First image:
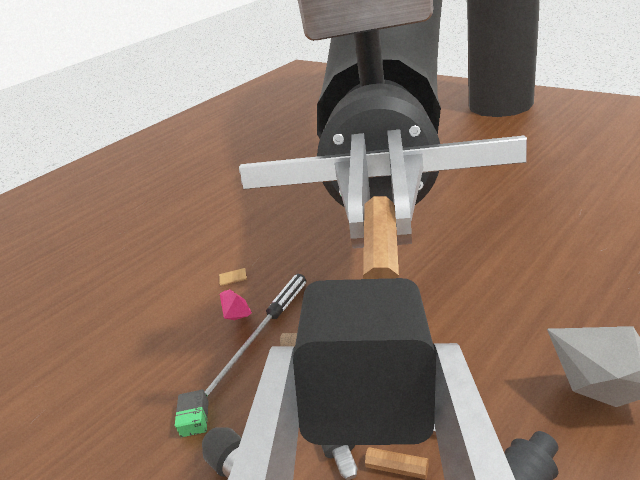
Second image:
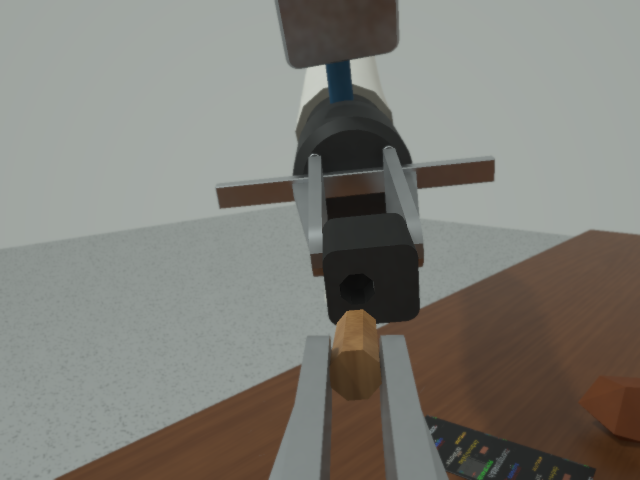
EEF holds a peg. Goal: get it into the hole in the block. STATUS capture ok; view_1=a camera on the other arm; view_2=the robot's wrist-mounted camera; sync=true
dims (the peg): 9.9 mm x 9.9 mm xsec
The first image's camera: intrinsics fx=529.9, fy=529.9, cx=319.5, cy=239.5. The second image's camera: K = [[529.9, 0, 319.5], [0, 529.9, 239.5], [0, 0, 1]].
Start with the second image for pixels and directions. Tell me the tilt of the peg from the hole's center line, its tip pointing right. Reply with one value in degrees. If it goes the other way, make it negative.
2
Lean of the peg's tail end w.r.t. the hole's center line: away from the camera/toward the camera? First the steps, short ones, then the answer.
Tip at (357, 329)
30 mm back along its center line: (355, 369)
If it were straight, that would be at (365, 410)
The difference has a component of 37.0 px toward the camera
At about 4.02 px/mm, that's 37.0 / 4.02 = 9.2 mm
Its tail end leans asin(9.2 / 30) = 18° that way, so its tip points away from the camera
Final answer: toward
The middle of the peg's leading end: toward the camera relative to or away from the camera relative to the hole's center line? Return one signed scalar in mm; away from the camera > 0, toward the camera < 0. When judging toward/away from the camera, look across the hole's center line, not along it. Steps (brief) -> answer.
The second image: tip at (357, 329), hole at (357, 289)
The first image: tip at (380, 280), hole at (380, 326)
Let g be the gap along the axis, d the offset away from the second image's camera, and s the offset to the right in the second image
s ≈ -1.3 mm
In the second image it looks 10.0 mm out along the axis: 0.48 g + 0.88 d + 0.01 s = 10.0
In the first image it looks 12.8 mm out along the axis: 0.53 g - 0.84 d + 0.07 s = 12.8
Solving: g = 22.7 mm, d = -1.0 mm
Final answer: -1.0
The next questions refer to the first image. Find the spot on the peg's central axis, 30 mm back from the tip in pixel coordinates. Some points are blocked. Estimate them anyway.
(379, 214)
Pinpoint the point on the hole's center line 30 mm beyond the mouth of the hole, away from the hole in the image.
(375, 272)
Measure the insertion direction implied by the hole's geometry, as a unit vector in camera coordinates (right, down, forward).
[-0.05, 0.39, -0.92]
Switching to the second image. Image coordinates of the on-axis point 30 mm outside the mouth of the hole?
(364, 349)
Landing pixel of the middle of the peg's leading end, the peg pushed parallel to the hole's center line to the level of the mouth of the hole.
(352, 286)
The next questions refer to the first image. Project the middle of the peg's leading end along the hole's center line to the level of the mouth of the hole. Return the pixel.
(385, 322)
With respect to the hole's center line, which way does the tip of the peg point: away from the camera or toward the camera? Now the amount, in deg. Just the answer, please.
away, 18°
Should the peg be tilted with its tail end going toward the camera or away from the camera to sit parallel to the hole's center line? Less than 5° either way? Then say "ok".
away
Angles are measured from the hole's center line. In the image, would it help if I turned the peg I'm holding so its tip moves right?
Yes
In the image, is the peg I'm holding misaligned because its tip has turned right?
No
